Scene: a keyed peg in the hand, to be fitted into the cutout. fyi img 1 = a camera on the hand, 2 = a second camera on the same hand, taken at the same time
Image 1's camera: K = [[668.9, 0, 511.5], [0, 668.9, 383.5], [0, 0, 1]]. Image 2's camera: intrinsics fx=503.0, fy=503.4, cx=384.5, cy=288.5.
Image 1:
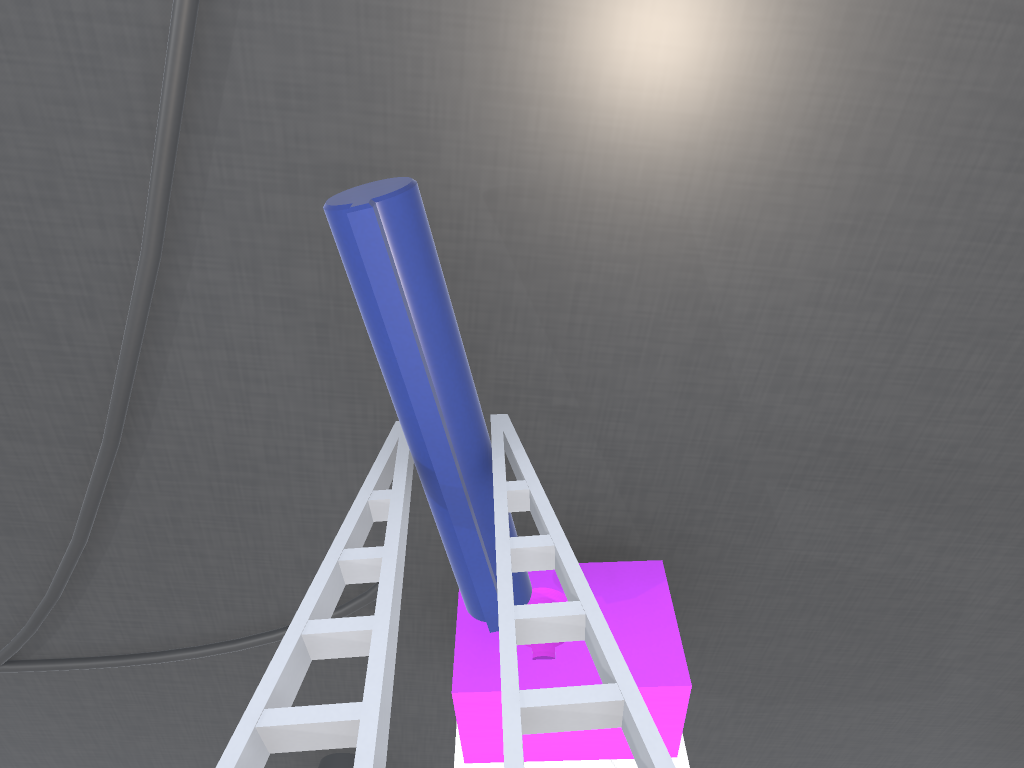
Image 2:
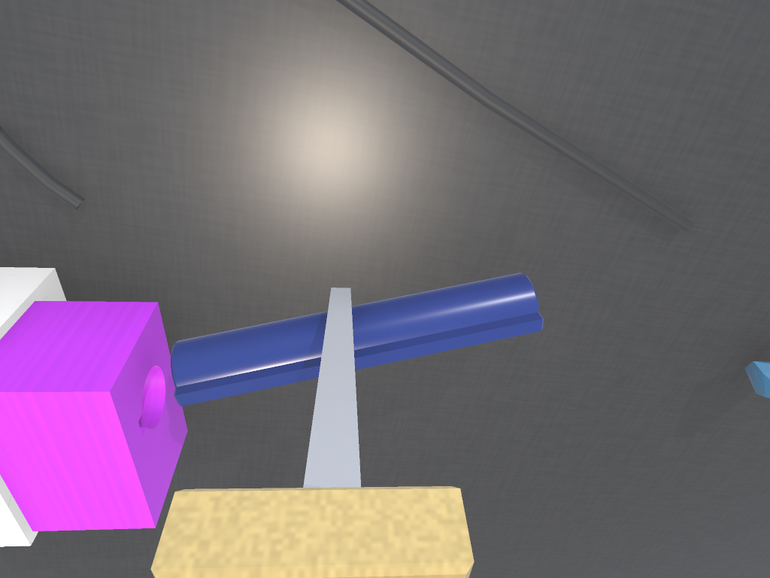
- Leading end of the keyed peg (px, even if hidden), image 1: [498, 596]
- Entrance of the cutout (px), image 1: [542, 617]
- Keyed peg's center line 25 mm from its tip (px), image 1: [474, 521]
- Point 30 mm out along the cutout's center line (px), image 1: [539, 539]
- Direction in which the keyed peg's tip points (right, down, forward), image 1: [0.22, 0.85, 0.47]
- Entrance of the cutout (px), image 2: [154, 397]
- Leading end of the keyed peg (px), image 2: [181, 371]
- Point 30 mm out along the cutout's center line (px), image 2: [258, 396]
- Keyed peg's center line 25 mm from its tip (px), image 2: [269, 353]
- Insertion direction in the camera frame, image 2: [-1.00, -0.01, -0.09]
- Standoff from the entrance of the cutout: 9.5 mm
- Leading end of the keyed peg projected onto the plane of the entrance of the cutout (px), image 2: [146, 371]
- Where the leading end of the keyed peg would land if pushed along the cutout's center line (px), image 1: [501, 619]

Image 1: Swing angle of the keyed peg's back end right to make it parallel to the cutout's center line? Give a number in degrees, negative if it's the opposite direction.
10

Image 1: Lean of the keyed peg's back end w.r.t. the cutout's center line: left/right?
Left

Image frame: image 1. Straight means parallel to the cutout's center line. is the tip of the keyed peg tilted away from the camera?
no

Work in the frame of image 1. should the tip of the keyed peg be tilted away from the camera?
yes

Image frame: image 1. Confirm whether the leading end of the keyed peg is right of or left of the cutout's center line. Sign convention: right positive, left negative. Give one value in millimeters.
-10.7

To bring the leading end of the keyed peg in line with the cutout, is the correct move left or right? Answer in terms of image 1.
Right

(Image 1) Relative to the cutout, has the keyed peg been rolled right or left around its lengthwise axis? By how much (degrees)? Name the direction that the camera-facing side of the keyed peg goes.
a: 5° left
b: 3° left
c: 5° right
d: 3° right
d

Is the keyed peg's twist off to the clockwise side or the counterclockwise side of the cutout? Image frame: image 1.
counterclockwise
